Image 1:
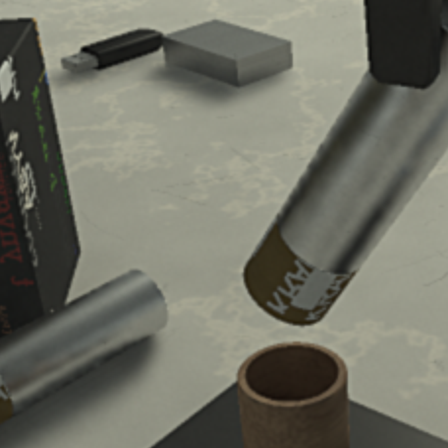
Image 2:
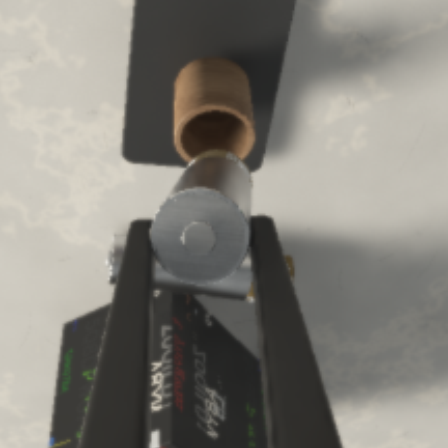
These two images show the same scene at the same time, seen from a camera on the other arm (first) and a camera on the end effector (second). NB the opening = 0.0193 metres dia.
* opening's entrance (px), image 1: (291, 372)
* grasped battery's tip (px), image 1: (285, 290)
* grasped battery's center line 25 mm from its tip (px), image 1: (346, 199)
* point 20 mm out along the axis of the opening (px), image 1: (286, 289)
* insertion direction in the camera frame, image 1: [0.05, 0.84, 0.54]
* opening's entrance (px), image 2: (214, 138)
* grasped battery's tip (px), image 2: (217, 184)
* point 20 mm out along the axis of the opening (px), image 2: (217, 184)
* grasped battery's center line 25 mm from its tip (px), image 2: (212, 200)
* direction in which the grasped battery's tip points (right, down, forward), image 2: [0.05, -0.04, 1.00]
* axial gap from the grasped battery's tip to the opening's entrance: 20 mm
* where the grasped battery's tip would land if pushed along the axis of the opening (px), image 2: (215, 139)
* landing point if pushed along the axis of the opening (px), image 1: (290, 372)
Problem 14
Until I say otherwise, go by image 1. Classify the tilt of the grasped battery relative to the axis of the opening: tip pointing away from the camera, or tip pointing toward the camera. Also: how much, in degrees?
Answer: away, 14 degrees
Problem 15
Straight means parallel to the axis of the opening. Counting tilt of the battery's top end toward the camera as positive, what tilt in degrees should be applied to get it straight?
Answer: -14°
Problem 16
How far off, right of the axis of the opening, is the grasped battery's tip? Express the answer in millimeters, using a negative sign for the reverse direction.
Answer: 0
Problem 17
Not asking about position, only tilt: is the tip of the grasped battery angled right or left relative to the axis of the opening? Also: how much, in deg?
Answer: left, 29 degrees
